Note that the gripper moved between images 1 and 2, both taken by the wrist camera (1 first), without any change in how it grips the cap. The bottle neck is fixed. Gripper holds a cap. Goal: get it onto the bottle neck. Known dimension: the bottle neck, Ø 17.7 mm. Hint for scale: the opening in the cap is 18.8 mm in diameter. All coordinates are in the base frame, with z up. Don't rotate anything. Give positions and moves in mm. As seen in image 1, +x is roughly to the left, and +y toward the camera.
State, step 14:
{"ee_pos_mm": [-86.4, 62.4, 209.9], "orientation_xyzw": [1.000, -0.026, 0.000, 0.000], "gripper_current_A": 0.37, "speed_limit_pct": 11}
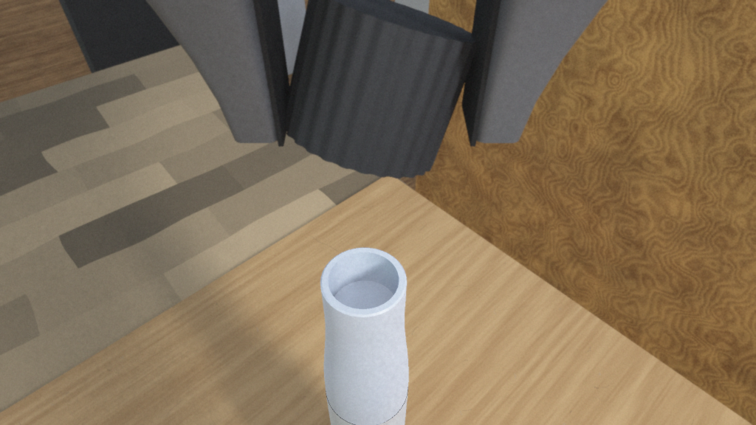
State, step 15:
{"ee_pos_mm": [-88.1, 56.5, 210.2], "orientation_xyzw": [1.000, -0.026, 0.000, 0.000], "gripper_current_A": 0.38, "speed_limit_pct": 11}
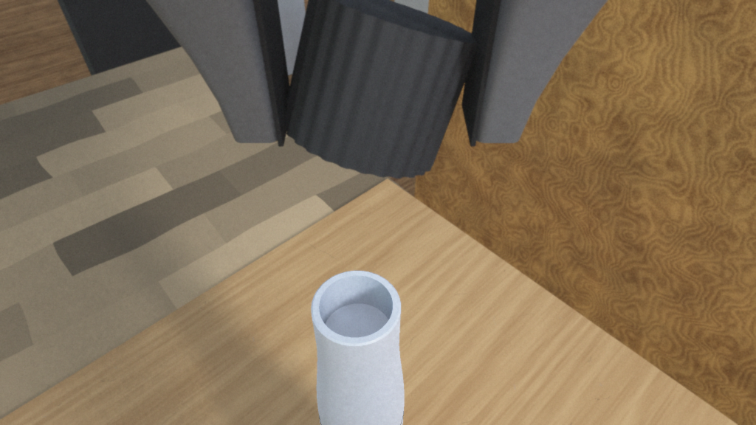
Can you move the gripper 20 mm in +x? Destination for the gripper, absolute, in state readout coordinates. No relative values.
[-68.1, 56.5, 210.2]
